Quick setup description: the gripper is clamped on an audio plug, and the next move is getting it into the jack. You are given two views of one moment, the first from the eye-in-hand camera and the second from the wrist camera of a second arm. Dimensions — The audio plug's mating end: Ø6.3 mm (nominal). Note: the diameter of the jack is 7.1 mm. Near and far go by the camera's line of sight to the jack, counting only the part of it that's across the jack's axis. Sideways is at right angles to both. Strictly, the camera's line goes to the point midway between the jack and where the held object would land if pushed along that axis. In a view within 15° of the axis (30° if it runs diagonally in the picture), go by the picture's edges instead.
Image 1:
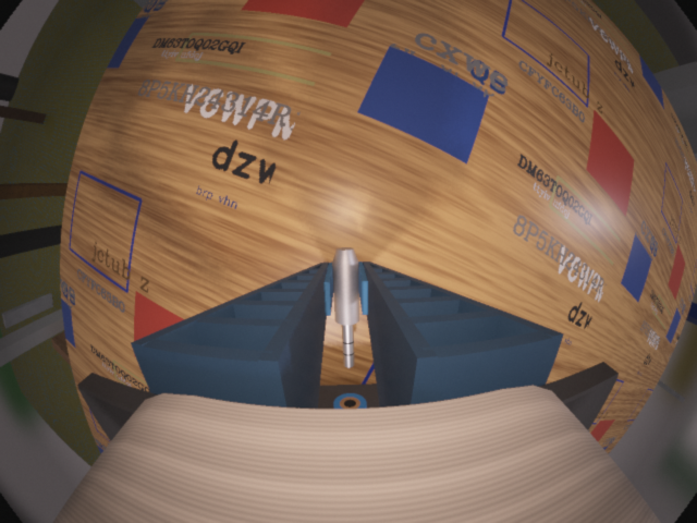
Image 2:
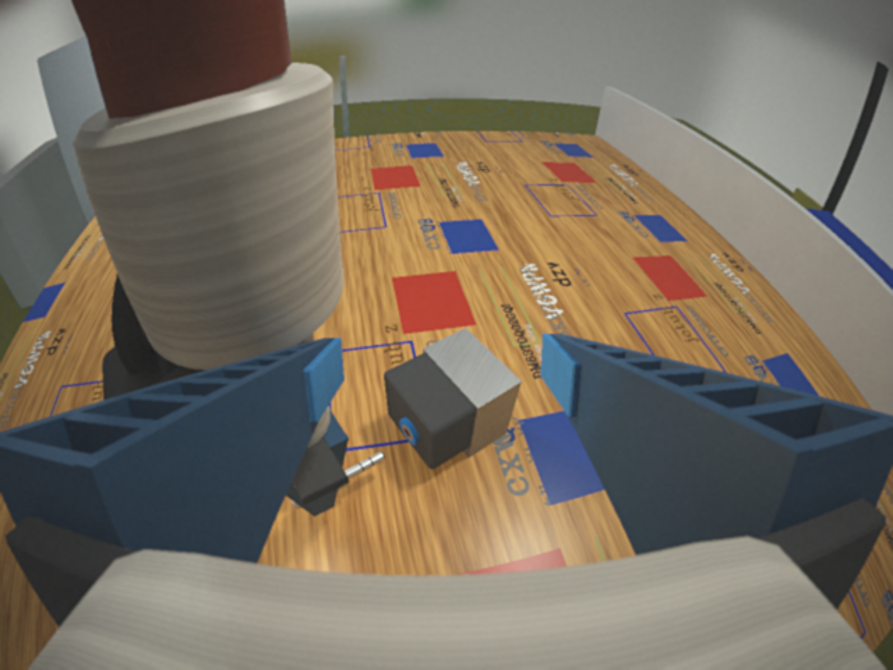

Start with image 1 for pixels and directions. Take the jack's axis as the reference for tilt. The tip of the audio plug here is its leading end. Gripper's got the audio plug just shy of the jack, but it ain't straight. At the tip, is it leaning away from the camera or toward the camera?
Away
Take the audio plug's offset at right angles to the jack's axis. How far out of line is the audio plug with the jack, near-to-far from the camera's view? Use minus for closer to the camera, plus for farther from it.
+12 mm
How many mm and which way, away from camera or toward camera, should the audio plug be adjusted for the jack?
12 mm toward the camera.
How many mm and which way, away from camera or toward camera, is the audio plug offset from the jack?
12 mm away from the camera.
